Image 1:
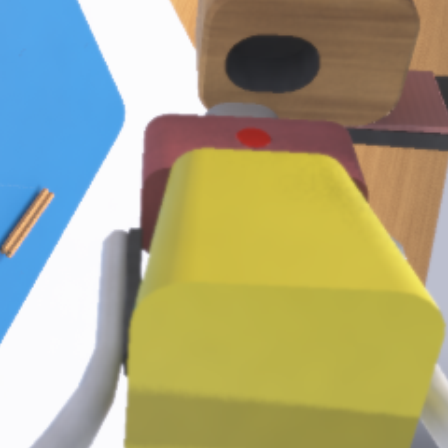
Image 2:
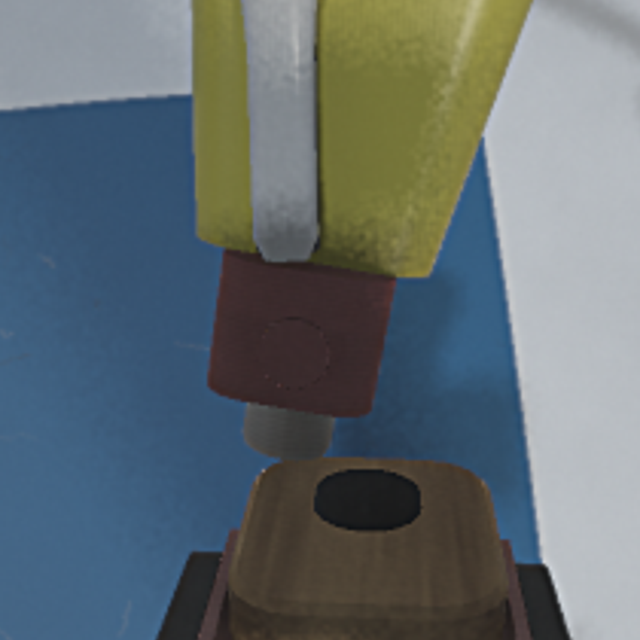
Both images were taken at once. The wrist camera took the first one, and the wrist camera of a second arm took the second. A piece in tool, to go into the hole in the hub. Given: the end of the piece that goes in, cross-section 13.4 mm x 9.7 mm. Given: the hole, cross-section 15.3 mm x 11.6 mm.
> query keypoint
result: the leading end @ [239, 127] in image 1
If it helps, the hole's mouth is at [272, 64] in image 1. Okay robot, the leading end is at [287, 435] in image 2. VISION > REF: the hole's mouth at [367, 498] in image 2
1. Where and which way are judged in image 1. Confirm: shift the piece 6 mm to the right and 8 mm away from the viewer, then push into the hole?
Not yet. That move goes the wrong way. Tilt the piece's rear end 8° away from the viewer, pivoting on its leading end. Move the piece 6 mm to the right and 8 mm toward the viewer. Then guide it straight in.
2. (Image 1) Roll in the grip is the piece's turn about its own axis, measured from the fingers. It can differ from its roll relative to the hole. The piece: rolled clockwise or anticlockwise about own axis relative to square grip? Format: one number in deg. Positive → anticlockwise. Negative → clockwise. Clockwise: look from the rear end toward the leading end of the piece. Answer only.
-2
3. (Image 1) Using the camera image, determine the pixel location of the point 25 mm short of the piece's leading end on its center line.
[253, 229]
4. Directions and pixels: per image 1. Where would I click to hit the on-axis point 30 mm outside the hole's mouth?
[294, 202]
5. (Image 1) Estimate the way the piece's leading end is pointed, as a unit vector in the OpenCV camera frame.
[0.00, -0.50, 0.86]
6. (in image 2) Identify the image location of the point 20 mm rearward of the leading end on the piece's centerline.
[315, 262]
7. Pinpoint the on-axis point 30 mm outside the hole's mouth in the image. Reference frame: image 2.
[377, 225]
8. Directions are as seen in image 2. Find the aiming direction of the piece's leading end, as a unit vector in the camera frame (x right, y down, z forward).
[-0.18, 0.90, 0.39]
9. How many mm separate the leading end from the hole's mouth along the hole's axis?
5 mm
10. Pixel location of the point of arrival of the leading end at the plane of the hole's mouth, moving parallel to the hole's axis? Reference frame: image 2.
[287, 476]
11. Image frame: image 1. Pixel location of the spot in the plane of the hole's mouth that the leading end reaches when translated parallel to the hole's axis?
[237, 107]
